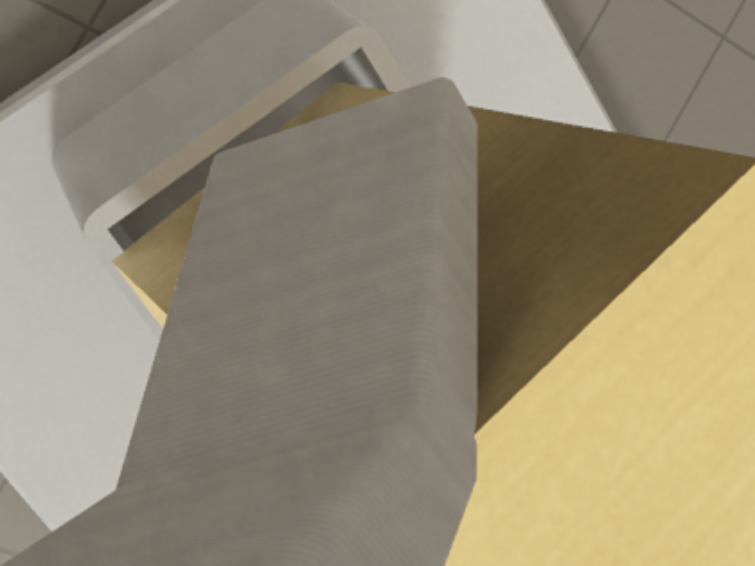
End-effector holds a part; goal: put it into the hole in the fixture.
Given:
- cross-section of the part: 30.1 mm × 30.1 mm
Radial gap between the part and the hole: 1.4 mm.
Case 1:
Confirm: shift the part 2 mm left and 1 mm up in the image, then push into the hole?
No. That move goes the wrong way. Tilt the part's tail end 12° down in the image, pivoting on its tip. Move the part 2 mm right and 1 mm up in the image. Then guide it straight in.
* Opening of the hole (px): (313, 246)
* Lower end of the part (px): (307, 276)
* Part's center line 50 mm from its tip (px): (511, 400)
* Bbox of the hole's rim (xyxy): [106, 46, 494, 443]
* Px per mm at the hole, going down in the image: 8.4
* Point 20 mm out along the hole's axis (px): (376, 321)
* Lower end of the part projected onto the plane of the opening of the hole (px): (295, 260)
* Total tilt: 12°
